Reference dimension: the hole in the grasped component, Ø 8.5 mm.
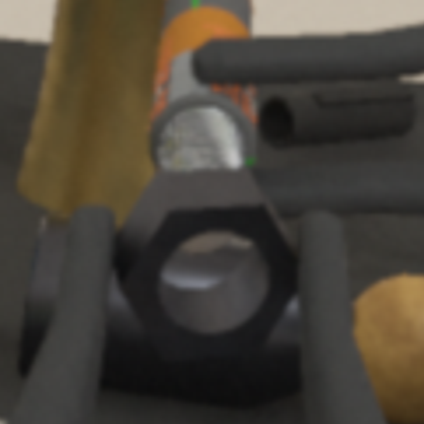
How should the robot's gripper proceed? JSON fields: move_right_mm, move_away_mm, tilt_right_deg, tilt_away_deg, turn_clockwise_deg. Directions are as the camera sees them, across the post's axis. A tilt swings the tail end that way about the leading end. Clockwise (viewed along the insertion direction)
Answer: {"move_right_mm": -0.1, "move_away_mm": 1.8, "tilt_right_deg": -11, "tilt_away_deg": -5, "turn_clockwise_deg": 0}
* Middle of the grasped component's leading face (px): [198, 240]
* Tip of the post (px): [199, 212]
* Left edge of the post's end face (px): [154, 210]
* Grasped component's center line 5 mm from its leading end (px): [210, 271]
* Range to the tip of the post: 16.6 cm
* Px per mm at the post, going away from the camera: 11.1
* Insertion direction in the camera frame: [-0.02, -0.16, 0.99]
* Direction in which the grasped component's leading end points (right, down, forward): [-0.21, -0.25, 0.95]
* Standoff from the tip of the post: 10.2 mm
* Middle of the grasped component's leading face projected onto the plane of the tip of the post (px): [200, 192]
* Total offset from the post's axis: 1.8 mm
